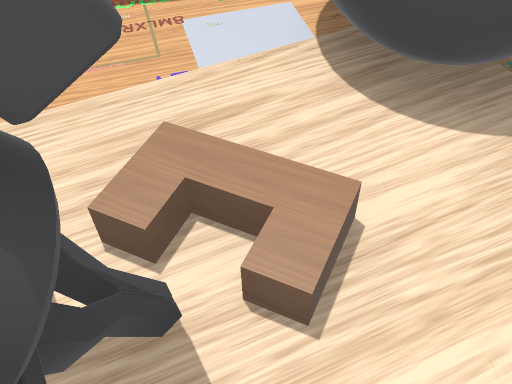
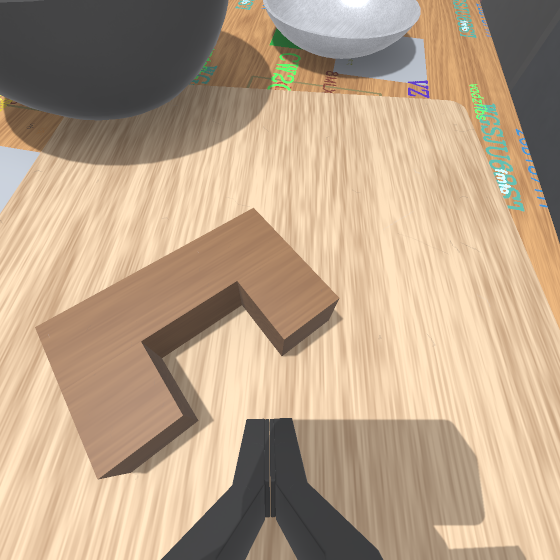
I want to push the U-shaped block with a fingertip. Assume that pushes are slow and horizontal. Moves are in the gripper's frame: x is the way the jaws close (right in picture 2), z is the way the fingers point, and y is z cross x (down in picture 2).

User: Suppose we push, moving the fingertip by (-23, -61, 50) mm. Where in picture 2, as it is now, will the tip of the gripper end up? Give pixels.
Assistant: (222, 257)

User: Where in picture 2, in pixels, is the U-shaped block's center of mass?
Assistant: (195, 316)

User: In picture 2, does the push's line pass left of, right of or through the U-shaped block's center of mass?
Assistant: Right of it

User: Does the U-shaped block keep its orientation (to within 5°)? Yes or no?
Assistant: No
